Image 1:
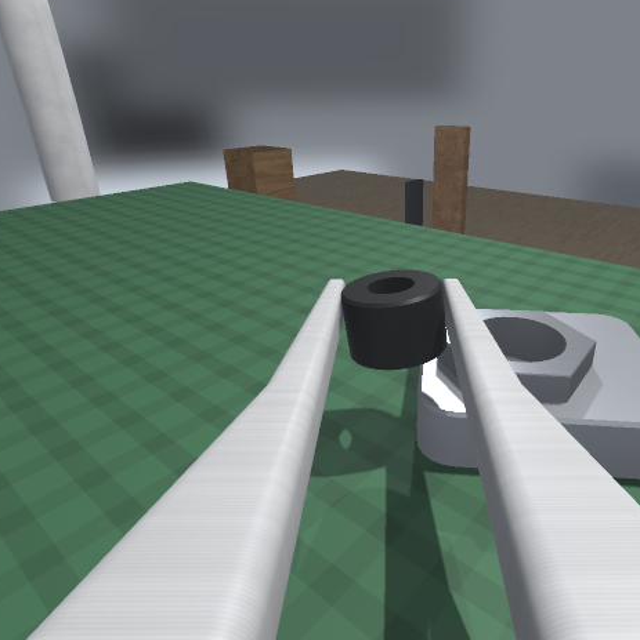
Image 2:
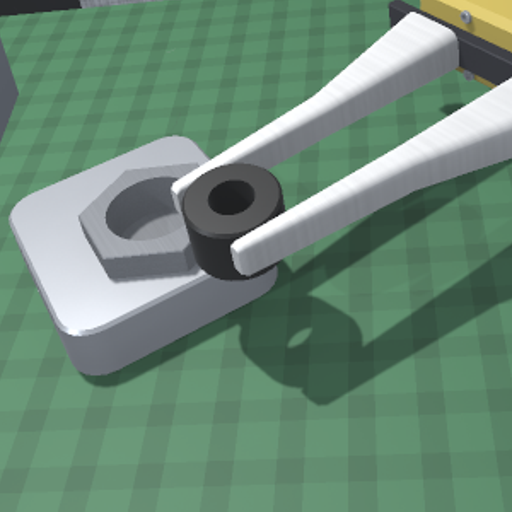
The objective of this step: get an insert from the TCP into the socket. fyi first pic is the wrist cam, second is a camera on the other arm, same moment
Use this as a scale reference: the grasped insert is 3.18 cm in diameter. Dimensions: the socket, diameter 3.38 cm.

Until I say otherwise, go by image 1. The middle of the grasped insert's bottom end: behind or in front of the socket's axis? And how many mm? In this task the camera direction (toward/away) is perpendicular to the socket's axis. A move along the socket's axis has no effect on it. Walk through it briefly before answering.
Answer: Image 1: bottom at (398, 345), socket at (515, 337)
Image 2: bottom at (241, 241), socket at (152, 207)
Let g be the gap along the axis, d the offset away from image 1's camera, and s the offset to the right in image 1
s ≈ -39.0 mm
In image 1 it looks -7.0 mm out along the axis: 0.89 g + 0.45 d + 0.06 s = -7.0
In image 2 it looks 24.2 mm across the axis (right is positive): -0.99 d - 0.17 s = 24.2
Solving: g = 3.7 mm, d = -17.7 mm
So: in front, 17.7 mm

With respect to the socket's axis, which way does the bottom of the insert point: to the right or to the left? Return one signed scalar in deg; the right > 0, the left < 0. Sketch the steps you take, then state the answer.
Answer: Bottom at (398, 345)
20 mm back along its center line: (391, 288)
If it were straight, that would be at (398, 288)
The difference has a component of 7.2 px to the left
At about 3.21 px/mm, that's 7.2 / 3.21 = 2.2 mm
Its top leans asin(2.2 / 20) = 6° that way, so its bottom points to the right
So: 6
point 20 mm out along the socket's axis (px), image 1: (521, 284)
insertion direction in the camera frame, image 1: [0.01, 0.91, 0.41]
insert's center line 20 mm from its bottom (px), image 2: (231, 199)
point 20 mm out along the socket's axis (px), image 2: (139, 162)
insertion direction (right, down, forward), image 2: [0.14, 0.84, 0.53]
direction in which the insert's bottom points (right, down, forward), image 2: [0.11, 0.78, 0.62]
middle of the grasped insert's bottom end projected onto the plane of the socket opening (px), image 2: (243, 250)
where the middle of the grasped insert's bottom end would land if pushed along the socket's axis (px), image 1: (398, 355)

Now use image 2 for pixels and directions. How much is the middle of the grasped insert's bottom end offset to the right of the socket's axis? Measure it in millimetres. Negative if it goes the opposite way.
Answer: 25.9
